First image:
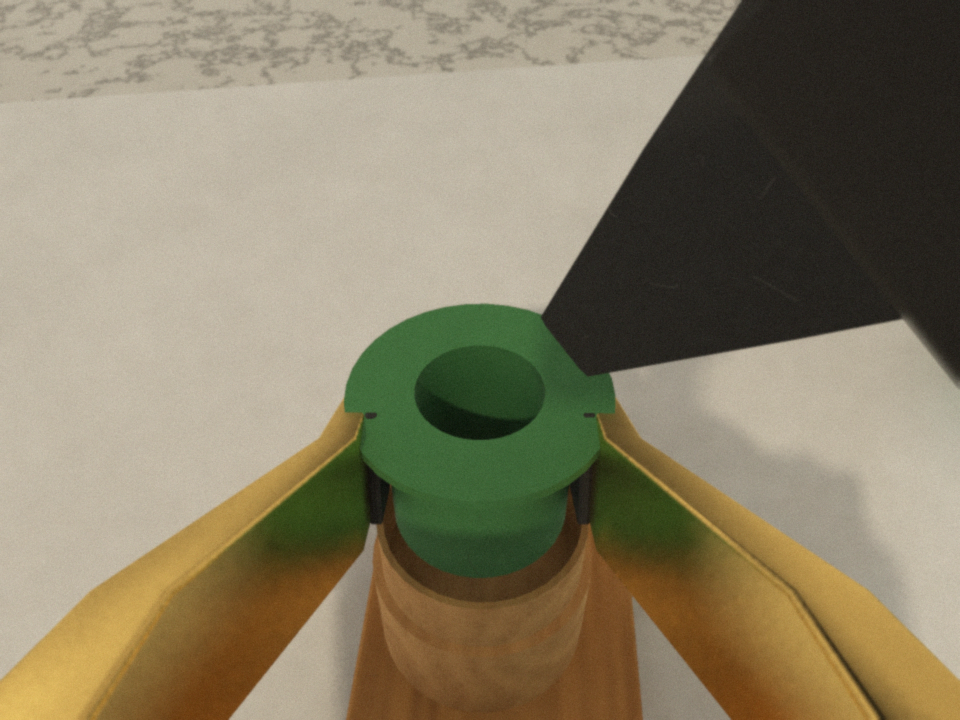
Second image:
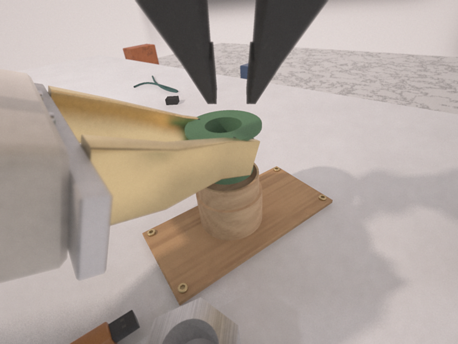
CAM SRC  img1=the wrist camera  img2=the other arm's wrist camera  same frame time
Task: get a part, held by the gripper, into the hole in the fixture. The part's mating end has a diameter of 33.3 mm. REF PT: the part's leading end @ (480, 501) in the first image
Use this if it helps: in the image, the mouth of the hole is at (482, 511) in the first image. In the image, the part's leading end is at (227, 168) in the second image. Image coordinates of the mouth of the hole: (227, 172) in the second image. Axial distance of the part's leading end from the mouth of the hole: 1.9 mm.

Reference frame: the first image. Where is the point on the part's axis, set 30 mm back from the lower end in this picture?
(479, 395)

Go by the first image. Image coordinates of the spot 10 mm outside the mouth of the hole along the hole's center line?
(482, 479)

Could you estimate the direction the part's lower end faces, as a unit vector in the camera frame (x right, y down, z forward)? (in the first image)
[0.00, 0.72, 0.69]

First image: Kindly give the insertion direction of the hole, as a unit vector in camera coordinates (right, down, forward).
[0.00, 0.72, 0.69]

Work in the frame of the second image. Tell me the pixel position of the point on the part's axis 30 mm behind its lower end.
(223, 126)

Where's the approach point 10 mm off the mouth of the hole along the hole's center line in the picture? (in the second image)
(225, 159)

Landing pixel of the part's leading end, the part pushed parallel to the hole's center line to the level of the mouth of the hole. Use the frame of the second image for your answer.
(227, 171)

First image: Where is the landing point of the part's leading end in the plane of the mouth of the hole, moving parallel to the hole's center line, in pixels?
(480, 507)

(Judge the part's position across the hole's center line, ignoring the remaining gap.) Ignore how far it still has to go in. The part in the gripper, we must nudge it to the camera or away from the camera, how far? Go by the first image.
To the camera, 1.0 mm.

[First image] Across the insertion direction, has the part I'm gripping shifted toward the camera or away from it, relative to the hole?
It has shifted away from the camera.
